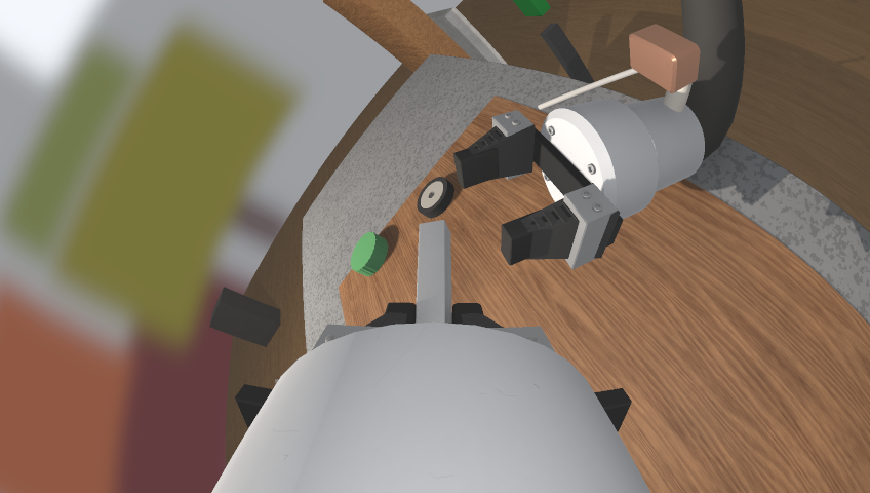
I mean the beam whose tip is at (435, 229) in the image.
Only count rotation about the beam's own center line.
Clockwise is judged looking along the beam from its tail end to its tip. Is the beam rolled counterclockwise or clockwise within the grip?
Counterclockwise

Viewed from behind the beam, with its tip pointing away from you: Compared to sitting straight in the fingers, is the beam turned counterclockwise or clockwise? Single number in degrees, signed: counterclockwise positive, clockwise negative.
17

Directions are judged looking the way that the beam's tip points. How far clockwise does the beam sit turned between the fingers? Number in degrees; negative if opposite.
-17
